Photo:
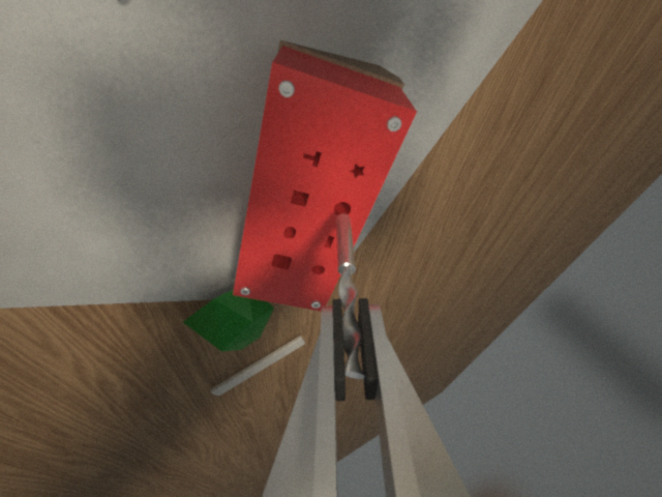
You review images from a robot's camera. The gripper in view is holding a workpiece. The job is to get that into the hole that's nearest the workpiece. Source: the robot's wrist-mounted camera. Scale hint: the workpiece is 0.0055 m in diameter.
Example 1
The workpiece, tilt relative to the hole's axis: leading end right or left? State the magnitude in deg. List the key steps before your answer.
Leading end at [343, 219]
50 mm back along its center line: [351, 333]
If it were straight, that would be at [351, 333]
The difference has a component of 0.1 px right
At about 3.95 px/mm, that's 0.1 / 3.95 = 0.0 mm
Its back end leans asin(0.0 / 50) = 0° that way
Answer: 0°
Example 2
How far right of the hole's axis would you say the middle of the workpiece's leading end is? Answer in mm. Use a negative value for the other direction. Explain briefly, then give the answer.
Leading end at [343, 219], hole at [342, 209]
Gap along the axis ≈ 6.1 mm
Pushed straight in, it lands at [342, 210]
Its miss has a component of 0.1 px left
Scale that way ≈ 2.58 px/mm
Offset = 0.1 / 2.58 = 0.0 mm
Answer: 0.0
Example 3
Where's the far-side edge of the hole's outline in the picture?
[342, 216]
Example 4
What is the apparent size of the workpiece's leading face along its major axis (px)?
12
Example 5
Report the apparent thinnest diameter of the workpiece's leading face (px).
10
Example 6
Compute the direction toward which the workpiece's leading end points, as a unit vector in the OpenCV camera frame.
[-0.01, -0.65, 0.76]
